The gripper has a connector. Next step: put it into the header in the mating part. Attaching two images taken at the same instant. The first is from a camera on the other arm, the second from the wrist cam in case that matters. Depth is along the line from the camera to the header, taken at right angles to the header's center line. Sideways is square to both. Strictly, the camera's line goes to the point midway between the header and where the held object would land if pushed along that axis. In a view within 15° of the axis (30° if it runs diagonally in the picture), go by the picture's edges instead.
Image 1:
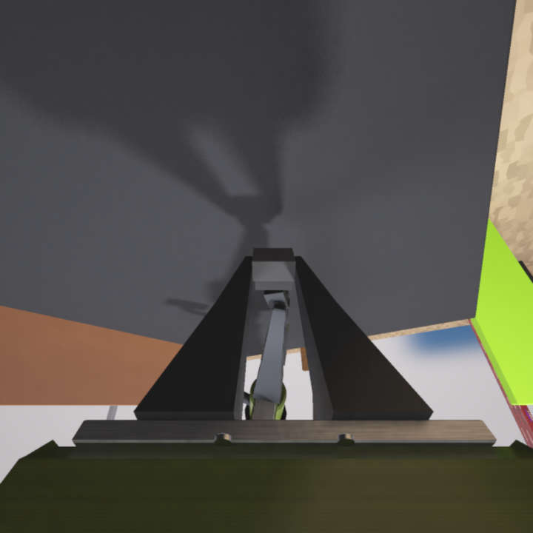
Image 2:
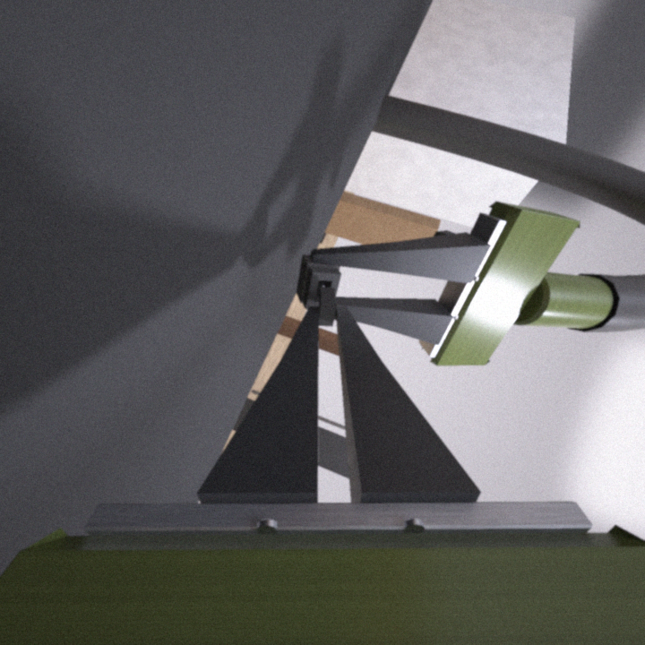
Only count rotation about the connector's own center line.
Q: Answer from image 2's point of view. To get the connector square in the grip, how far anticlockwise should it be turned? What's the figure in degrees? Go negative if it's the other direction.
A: 5

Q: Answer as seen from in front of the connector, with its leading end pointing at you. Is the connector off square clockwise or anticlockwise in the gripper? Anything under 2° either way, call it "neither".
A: anticlockwise
